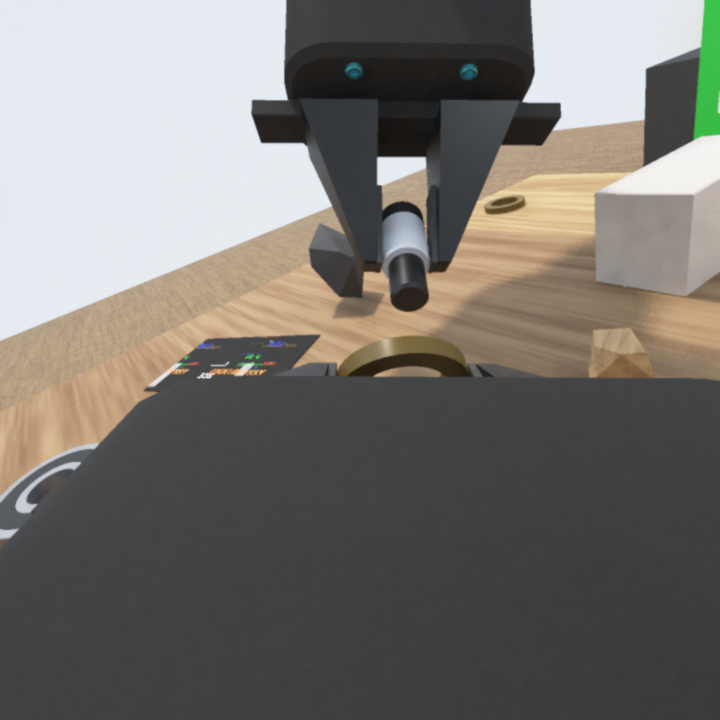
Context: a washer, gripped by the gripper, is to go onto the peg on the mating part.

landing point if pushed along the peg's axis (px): (392, 282)
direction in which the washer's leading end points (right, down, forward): [-0.08, -0.83, 0.56]
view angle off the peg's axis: 41 degrees
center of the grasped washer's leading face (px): (400, 373)
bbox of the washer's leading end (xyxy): [336, 334, 465, 403]
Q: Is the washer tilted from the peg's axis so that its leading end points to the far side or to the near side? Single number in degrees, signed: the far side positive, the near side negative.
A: -9
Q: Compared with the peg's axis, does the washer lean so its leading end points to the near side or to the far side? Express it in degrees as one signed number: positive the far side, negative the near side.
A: -9
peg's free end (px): (409, 299)
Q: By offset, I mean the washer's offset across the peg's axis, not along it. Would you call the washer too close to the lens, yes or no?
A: Yes
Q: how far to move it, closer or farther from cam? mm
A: farther, 7.3 mm
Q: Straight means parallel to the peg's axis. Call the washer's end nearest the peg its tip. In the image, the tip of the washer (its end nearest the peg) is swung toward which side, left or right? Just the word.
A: left
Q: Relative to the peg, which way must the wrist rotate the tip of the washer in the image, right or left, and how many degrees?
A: Right, 4 degrees
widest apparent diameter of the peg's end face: 33 px
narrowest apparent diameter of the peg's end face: 25 px
